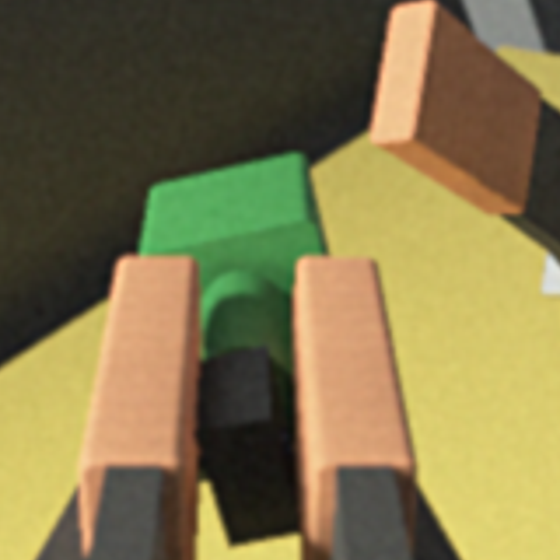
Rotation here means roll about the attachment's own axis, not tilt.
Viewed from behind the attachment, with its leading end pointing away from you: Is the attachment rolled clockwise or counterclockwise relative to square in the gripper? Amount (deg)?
counterclockwise, 14 deg
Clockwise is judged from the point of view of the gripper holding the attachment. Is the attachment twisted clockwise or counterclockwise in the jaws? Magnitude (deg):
counterclockwise, 14 deg
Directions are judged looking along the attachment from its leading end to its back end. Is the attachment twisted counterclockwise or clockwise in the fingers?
clockwise
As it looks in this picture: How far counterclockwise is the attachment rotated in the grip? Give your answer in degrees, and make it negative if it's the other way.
14
